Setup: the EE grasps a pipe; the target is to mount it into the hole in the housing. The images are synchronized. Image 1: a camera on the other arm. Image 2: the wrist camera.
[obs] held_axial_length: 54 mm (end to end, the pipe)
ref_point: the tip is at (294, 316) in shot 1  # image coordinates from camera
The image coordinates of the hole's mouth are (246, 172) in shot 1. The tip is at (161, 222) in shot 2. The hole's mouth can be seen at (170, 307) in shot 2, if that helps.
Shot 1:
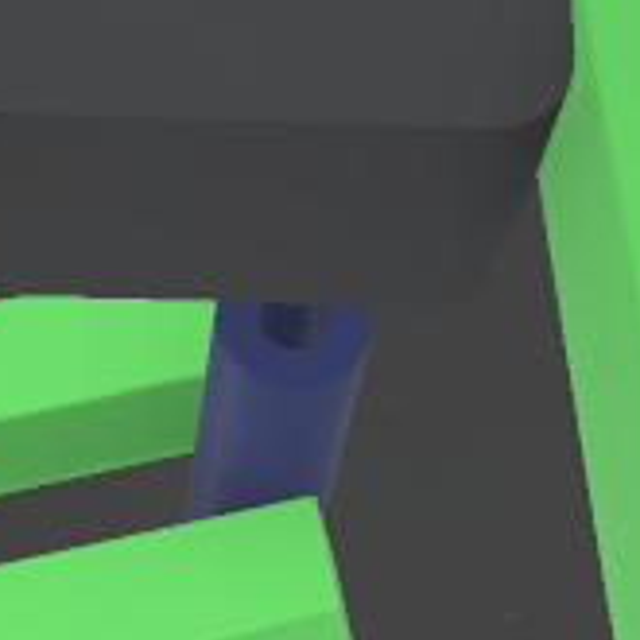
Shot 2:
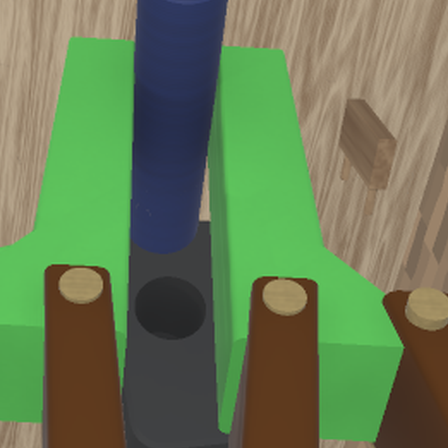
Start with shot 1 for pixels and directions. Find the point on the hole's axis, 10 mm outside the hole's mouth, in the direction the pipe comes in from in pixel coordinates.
(235, 237)

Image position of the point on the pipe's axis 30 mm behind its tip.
(260, 480)

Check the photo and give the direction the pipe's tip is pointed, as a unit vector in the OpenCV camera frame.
[0.04, -0.54, -0.84]

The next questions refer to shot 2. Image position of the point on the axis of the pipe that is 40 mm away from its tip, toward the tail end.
(177, 48)

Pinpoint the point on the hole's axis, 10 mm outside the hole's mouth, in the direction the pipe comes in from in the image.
(176, 274)

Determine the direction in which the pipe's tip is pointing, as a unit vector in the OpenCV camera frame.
[-0.03, 0.62, 0.78]

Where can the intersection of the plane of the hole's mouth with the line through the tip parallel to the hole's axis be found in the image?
(151, 284)

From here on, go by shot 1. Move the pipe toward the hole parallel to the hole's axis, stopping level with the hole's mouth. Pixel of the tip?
(318, 206)

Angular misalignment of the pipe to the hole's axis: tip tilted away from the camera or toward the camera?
Away

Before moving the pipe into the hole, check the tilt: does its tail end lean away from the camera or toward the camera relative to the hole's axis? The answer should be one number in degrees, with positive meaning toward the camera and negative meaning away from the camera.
2

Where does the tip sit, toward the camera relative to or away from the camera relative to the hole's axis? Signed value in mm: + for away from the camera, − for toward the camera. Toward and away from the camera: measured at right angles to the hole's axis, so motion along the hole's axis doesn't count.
-1

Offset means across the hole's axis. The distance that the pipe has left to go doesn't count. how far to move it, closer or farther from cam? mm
farther, 1 mm

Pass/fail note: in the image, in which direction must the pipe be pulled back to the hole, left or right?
Left
